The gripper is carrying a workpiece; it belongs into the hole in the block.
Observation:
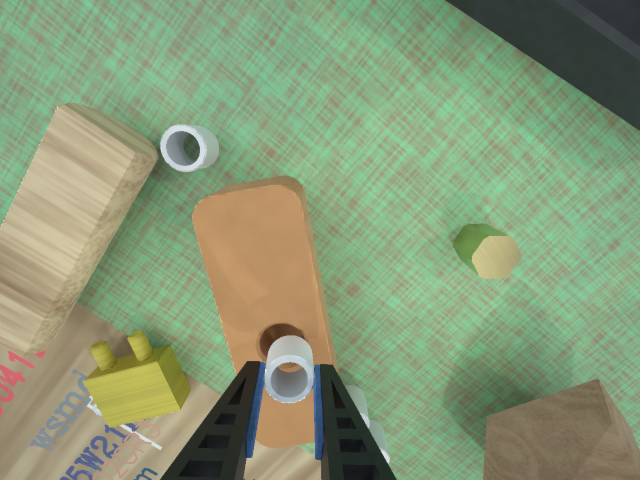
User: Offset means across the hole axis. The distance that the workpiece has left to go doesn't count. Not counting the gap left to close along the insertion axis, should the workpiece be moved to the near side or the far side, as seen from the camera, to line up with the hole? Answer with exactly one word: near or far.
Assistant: near

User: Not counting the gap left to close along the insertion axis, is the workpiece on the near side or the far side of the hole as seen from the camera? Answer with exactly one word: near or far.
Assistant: far

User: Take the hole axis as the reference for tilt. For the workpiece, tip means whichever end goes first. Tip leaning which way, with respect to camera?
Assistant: Away from the camera.

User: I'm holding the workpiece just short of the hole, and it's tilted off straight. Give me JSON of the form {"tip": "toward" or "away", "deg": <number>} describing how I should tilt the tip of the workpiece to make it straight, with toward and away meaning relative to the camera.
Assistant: {"tip": "toward", "deg": 10}

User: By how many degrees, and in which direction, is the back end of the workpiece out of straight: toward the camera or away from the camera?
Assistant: 10°, toward the camera

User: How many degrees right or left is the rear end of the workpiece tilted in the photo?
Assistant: 2° right.

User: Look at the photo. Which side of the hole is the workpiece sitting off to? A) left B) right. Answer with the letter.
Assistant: B

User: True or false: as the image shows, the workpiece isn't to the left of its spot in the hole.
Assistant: True

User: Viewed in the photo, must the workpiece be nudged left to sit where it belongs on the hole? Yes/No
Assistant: Yes
